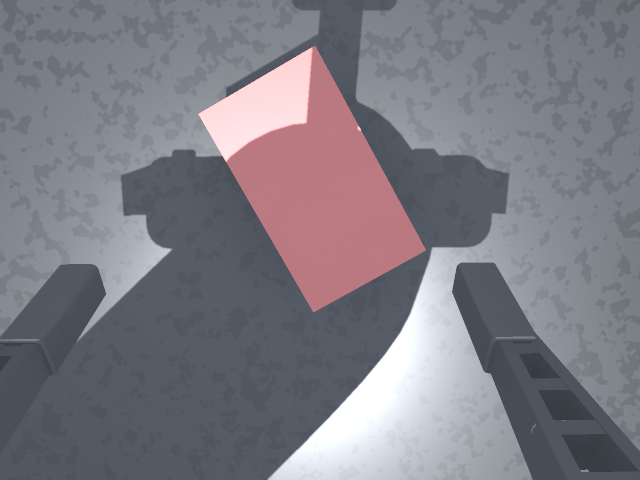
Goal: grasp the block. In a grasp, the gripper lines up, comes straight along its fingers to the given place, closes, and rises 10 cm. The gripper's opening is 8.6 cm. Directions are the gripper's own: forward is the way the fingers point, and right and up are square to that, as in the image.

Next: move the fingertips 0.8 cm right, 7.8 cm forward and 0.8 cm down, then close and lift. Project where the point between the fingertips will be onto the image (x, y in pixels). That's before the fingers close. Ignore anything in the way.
[313, 178]

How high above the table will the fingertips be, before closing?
1.9 cm

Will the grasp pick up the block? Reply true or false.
true
